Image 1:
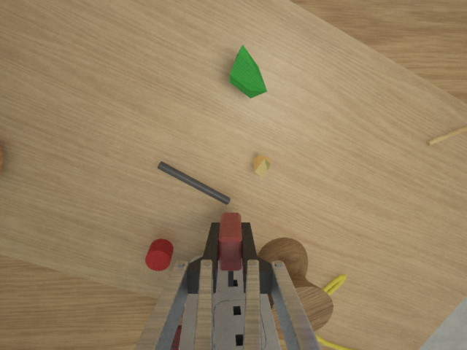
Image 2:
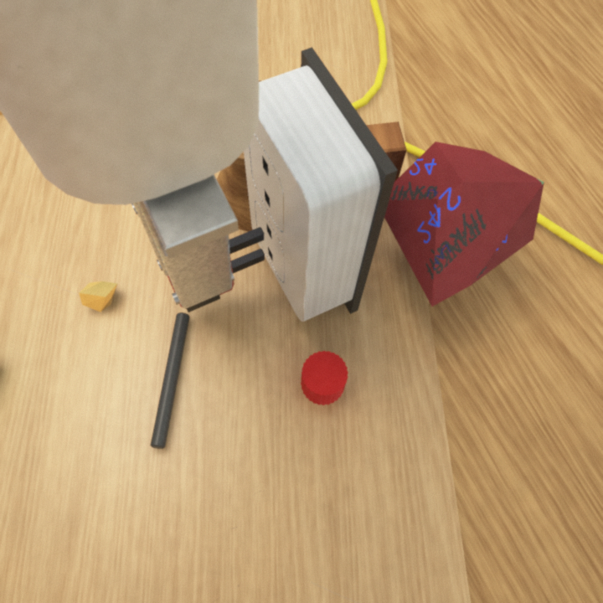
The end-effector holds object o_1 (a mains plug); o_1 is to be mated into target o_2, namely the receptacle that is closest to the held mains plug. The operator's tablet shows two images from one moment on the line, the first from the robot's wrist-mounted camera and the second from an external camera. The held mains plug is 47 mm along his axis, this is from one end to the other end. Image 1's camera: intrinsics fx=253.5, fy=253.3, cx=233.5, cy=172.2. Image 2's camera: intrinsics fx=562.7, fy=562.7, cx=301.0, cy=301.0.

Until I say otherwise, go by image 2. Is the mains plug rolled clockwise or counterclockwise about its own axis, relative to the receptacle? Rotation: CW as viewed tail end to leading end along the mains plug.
Clockwise
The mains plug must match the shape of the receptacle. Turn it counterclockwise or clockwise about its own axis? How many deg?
Counterclockwise, 4 degrees
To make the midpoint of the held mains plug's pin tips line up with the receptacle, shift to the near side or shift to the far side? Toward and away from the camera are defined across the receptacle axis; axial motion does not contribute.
Far side
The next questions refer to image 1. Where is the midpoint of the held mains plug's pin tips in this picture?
[230, 274]
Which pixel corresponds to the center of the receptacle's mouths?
[233, 273]
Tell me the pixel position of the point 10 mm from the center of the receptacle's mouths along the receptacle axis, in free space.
[233, 263]
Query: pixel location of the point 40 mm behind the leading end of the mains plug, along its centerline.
[230, 231]
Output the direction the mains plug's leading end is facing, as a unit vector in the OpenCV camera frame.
[0.00, 0.95, 0.32]
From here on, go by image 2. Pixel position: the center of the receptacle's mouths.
[269, 243]
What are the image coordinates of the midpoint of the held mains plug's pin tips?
[263, 244]
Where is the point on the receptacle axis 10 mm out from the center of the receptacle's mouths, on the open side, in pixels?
[251, 250]
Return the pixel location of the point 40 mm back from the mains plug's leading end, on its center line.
[184, 276]
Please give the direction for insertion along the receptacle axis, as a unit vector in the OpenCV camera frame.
[0.89, -0.40, 0.20]
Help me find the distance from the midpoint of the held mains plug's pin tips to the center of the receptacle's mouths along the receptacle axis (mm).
4 mm
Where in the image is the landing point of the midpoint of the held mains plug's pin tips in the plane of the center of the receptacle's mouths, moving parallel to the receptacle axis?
[271, 240]
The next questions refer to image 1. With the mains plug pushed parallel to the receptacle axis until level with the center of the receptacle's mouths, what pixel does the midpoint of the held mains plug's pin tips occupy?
[230, 278]
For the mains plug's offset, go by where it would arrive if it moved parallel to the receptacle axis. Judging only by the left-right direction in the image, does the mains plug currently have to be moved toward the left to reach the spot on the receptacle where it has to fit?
No
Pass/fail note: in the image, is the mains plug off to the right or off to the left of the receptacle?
Off to the left
